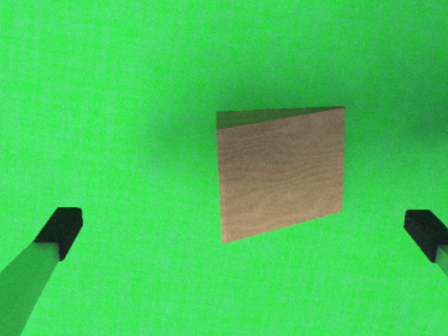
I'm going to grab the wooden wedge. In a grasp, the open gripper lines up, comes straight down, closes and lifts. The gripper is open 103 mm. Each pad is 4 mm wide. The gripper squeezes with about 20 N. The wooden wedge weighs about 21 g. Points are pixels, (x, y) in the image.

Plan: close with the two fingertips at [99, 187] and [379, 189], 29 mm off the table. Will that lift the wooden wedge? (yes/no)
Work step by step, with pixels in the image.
Way in: clear.
Between the pads: nothing. They close 4 mm short of it.
Answer: no
